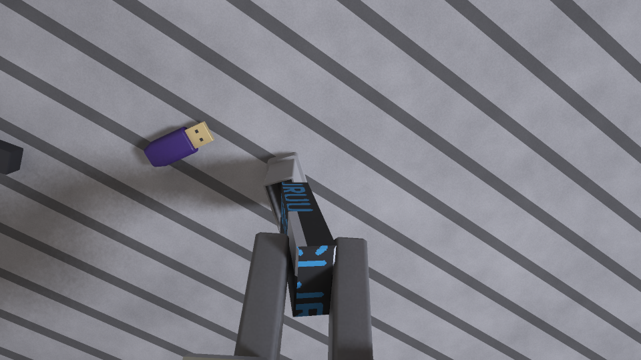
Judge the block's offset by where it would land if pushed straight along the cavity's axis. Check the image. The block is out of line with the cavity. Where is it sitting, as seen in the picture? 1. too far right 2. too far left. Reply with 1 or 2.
1
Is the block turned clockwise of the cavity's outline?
Yes.
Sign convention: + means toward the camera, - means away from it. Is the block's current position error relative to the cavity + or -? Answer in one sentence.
The error is +.
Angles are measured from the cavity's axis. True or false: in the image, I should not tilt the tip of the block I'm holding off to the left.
True
